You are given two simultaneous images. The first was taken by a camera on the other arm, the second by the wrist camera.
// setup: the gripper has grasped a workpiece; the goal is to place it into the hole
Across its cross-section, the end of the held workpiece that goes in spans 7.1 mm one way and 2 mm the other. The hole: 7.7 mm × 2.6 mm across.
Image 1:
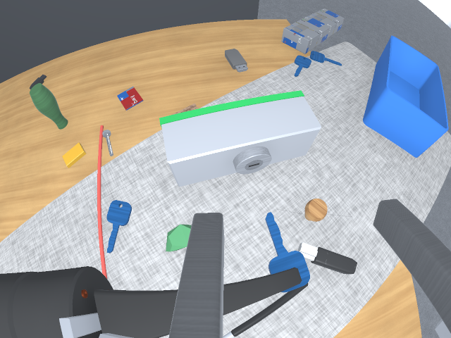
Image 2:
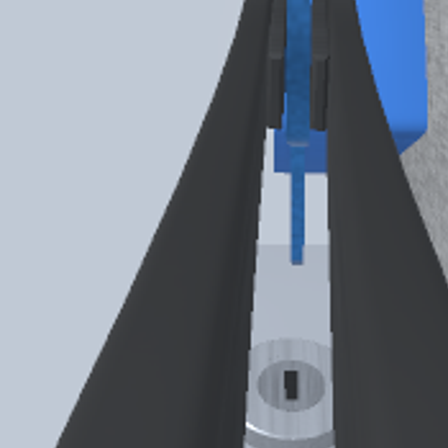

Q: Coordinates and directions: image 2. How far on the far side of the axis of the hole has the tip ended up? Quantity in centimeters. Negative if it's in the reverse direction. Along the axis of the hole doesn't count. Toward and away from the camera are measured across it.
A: -0.13
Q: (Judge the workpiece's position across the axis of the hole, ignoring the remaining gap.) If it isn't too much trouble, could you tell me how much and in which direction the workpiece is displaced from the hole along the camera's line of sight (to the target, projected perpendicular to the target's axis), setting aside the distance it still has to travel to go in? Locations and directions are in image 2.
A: 1.3 mm toward the camera
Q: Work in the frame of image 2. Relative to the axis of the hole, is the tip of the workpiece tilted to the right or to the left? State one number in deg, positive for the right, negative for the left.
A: 1
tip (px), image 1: [269, 212]
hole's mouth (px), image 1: [254, 165]
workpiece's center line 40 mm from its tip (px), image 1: [290, 273]
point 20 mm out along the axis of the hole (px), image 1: [263, 191]
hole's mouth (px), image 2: [291, 385]
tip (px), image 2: [297, 260]
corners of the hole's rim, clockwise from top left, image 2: [284, 370], [297, 370], [298, 400], [285, 400]
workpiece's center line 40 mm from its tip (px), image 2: [299, 38]
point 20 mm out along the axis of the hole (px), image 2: [292, 314]
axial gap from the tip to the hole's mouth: 3.41 cm
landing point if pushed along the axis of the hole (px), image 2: [294, 390]
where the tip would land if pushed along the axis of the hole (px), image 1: [252, 165]
